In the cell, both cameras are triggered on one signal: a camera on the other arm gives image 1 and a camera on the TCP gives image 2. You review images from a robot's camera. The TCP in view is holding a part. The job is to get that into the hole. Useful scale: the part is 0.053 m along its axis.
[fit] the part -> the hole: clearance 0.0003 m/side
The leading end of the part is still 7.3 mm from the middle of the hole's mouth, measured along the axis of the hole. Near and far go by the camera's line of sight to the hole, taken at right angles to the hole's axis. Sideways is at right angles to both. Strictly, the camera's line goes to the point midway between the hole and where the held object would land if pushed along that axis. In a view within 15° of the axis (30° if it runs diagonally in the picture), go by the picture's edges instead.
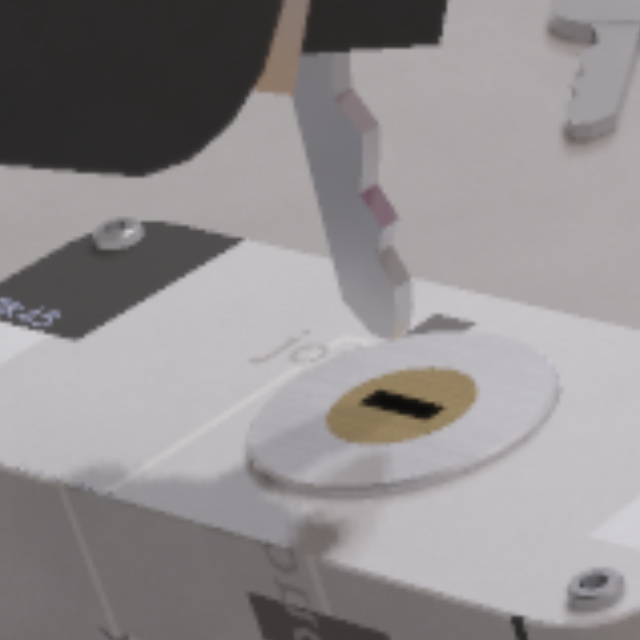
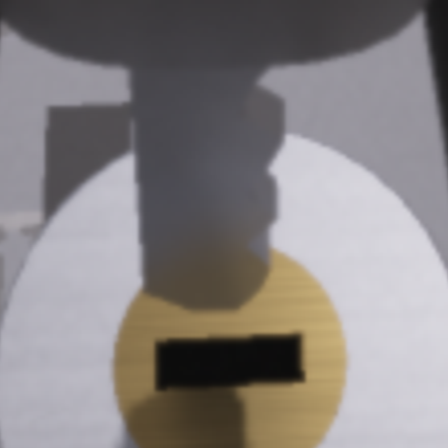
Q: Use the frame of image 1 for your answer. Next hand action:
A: Swing the part's rear end 3° to the left and 3° away from the viewer, pivoting on its tip. Move the part 1 mm to the left and 1 mm toward the viewer. Then push it straight in.
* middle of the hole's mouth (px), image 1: (402, 405)
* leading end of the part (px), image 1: (390, 332)
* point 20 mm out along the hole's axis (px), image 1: (347, 221)
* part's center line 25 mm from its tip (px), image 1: (334, 97)
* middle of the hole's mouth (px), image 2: (229, 361)
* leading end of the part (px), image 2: (215, 291)
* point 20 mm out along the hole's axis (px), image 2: (204, 226)
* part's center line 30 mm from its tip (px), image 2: (212, 56)
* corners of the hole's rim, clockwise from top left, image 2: (155, 339), (303, 332), (305, 383), (155, 390)
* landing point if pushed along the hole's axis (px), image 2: (224, 338)
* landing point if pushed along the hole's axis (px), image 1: (410, 398)
